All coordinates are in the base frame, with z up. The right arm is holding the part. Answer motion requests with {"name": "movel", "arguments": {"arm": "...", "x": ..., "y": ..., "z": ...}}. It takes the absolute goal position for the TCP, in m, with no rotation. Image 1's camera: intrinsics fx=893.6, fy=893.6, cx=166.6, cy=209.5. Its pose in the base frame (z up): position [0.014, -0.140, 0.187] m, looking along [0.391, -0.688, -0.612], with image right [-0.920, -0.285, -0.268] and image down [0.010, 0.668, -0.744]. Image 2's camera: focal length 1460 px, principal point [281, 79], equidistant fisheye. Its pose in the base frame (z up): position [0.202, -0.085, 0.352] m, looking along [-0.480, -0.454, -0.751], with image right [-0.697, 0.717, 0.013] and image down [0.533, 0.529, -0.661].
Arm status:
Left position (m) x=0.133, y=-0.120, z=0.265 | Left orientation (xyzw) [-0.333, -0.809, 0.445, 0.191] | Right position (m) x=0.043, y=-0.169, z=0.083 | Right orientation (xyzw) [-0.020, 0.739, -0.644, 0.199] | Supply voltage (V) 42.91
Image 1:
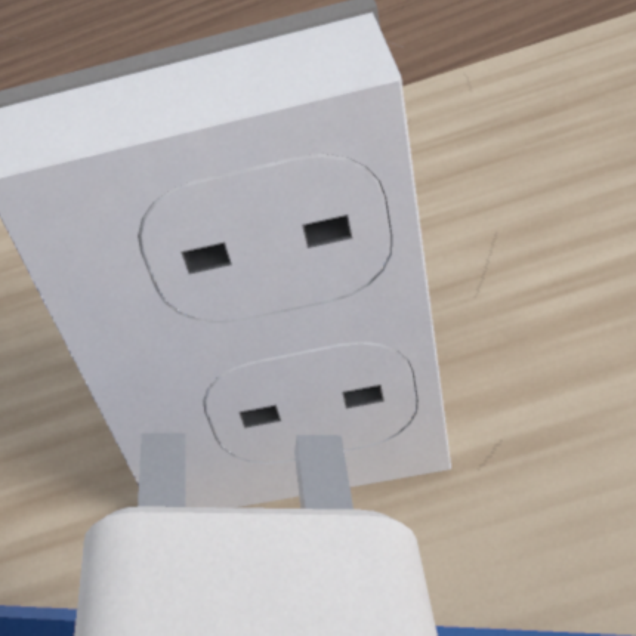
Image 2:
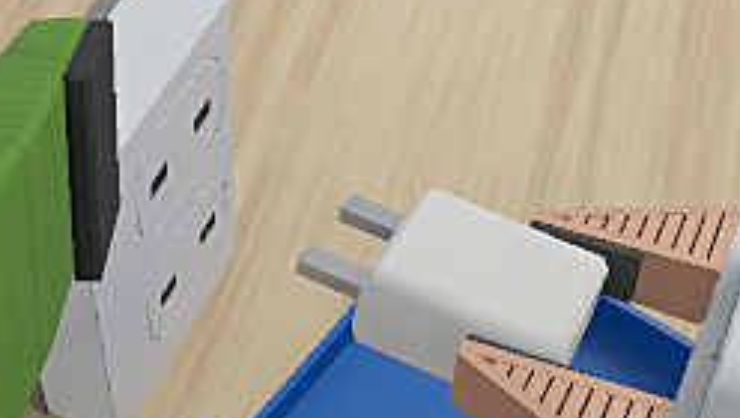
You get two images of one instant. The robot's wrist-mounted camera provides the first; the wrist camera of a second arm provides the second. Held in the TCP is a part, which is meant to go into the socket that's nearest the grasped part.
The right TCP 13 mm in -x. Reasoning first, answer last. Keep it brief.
Now at x=0.043, y=-0.169, z=0.083
Move by x=-0.013, y=0.000, z=0.000
x: 0.043 - 0.013 = 0.030
y: -0.169 + 0.000 = -0.169
z: 0.083 + 0.000 = 0.083
Answer: {"name": "movel", "arguments": {"arm": "right", "x": 0.030, "y": -0.169, "z": 0.083}}
